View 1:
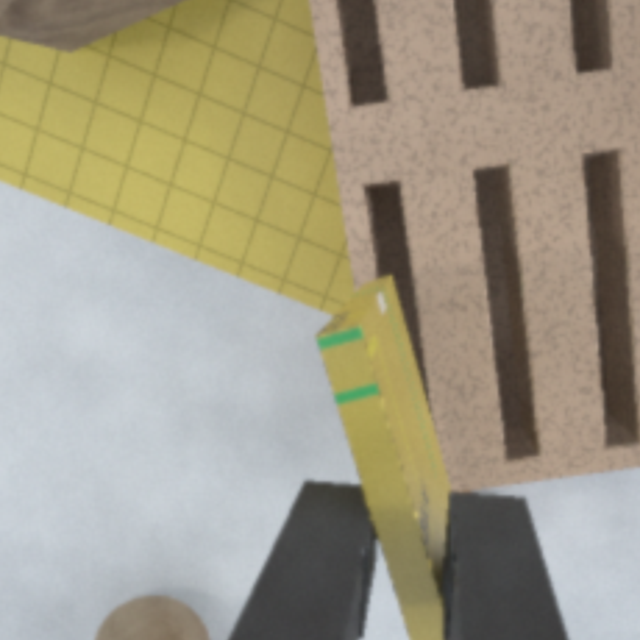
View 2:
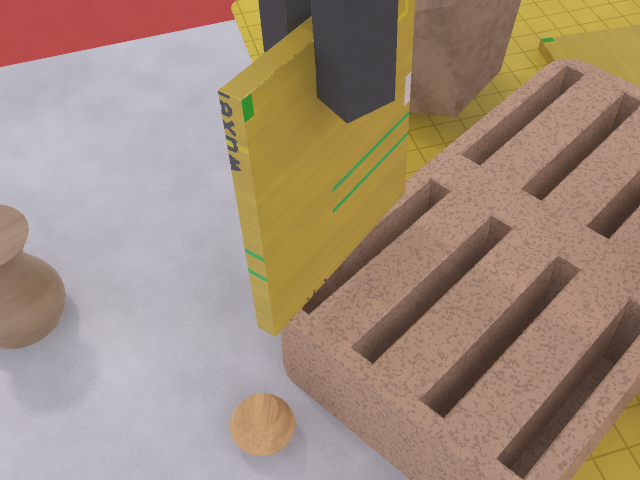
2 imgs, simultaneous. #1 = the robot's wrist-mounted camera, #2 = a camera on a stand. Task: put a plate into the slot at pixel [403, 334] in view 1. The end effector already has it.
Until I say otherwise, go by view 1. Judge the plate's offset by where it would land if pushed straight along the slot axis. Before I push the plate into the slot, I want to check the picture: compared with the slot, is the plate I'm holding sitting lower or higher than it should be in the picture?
lower
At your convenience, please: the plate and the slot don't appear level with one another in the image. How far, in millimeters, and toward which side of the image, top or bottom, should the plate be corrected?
Toward the top, 19 mm
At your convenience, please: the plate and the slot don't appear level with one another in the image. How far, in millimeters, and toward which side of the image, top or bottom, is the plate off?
Toward the bottom, 19 mm
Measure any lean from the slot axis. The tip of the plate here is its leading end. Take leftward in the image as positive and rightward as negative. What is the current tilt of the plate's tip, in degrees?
-2°
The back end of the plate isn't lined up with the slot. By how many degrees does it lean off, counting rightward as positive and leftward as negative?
-2°
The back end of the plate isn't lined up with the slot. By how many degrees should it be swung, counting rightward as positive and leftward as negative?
+2°
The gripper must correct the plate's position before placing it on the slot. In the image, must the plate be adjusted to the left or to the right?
To the left
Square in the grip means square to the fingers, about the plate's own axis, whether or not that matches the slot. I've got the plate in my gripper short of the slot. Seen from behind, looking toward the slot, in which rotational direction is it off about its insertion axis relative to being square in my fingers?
Counter-clockwise
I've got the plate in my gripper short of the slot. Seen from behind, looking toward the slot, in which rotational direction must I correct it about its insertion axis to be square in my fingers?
Clockwise
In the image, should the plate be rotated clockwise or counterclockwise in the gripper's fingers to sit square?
clockwise
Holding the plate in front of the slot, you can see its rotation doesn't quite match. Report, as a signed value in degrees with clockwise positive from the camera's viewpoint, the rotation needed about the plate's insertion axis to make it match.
+8 degrees
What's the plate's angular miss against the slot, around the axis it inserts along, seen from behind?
8 degrees counterclockwise
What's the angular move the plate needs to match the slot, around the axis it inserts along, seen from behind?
8 degrees clockwise
